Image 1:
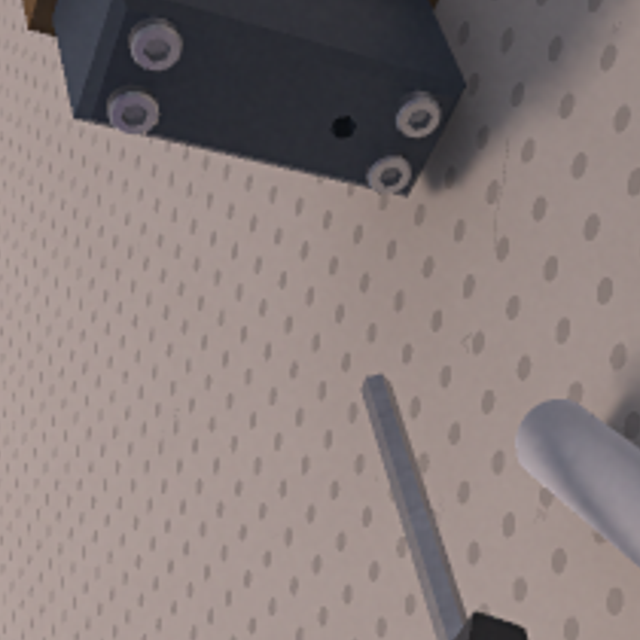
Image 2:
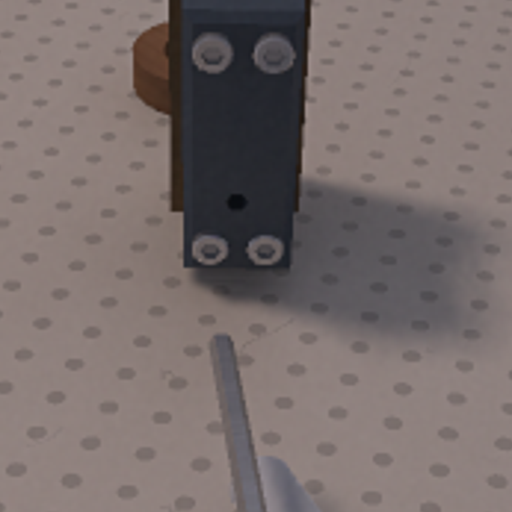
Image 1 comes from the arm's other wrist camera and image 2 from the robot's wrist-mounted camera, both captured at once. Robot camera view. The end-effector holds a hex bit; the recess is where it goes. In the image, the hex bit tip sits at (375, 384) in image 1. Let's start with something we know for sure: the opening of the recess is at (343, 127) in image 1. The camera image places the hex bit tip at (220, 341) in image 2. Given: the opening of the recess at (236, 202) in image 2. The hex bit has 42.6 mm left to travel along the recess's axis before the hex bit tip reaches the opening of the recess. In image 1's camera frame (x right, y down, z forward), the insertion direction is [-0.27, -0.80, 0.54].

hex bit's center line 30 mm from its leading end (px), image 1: (438, 585)
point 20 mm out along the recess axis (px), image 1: (382, 234)
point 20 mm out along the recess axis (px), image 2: (239, 277)
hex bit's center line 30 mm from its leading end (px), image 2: (247, 483)
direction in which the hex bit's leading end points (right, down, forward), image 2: [-0.11, -0.62, 0.77]
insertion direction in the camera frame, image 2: [-0.02, -0.69, 0.72]
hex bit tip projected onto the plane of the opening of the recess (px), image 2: (218, 170)
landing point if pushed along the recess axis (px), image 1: (291, 136)
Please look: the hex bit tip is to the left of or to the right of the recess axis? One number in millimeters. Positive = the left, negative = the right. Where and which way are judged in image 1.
6.3
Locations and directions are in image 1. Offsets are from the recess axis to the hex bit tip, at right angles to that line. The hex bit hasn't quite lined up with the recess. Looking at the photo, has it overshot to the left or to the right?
It has overshot to the left.
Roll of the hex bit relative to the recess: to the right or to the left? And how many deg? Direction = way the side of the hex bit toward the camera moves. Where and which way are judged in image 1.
Can't tell exactly from this view: probably between 9.0° left and 23.0° right. A closer look or another angle would help.
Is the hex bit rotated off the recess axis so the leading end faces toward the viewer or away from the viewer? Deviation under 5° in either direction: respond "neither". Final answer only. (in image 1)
away
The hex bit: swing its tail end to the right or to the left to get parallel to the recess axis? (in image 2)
left
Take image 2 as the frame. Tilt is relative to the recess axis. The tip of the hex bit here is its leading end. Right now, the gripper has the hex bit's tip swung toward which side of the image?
Left
